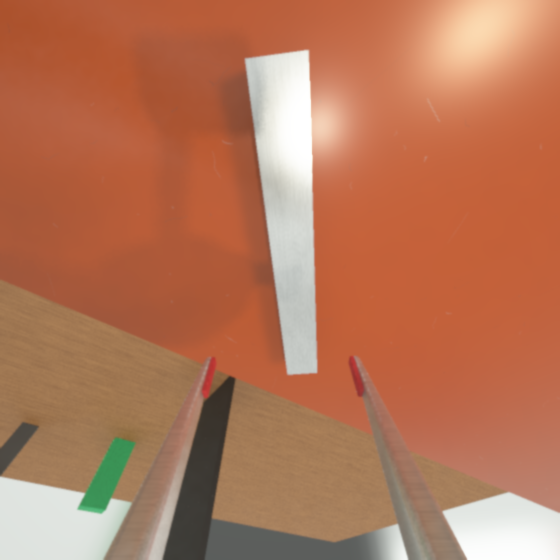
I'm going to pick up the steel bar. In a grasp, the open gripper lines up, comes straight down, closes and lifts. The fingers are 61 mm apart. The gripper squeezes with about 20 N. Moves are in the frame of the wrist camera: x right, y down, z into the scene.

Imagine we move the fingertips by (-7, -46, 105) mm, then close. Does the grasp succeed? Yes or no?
No
